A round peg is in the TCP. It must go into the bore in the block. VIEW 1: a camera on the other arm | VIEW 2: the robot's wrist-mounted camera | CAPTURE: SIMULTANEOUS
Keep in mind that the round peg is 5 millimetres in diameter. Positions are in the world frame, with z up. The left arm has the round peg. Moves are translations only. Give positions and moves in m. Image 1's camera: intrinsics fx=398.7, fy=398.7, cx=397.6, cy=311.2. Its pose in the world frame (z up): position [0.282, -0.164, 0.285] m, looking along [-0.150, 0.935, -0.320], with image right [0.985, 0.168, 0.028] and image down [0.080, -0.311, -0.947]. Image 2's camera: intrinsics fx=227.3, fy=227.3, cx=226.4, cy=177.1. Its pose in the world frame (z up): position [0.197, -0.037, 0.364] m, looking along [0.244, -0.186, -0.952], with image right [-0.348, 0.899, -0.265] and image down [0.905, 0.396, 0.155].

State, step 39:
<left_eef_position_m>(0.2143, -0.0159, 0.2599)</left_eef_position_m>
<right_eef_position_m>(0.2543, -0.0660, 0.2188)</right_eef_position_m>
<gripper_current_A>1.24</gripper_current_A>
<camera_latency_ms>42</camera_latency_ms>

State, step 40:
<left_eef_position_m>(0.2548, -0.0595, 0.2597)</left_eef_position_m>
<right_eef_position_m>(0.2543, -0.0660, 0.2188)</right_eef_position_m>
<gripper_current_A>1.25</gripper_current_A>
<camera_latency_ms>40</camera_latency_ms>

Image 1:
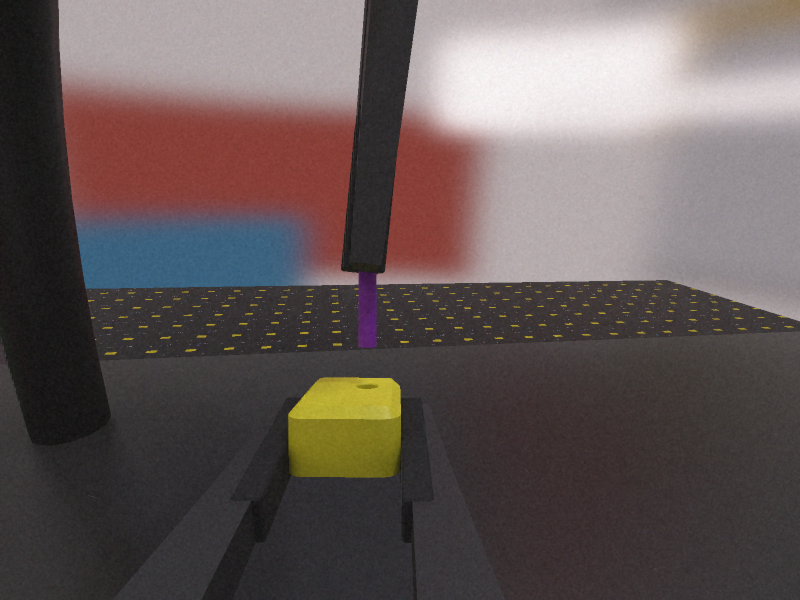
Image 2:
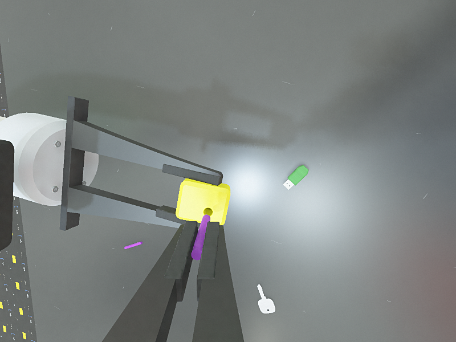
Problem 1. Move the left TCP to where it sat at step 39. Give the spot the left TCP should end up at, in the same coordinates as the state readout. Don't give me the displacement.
(0.2143, -0.0159, 0.2599)
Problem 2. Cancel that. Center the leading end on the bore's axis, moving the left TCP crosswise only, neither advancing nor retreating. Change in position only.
(0.0000, 0.0000, 0.0000)
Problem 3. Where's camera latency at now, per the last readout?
40 ms
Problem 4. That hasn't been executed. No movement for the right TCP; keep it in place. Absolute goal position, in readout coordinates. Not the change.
(0.2543, -0.0660, 0.2188)
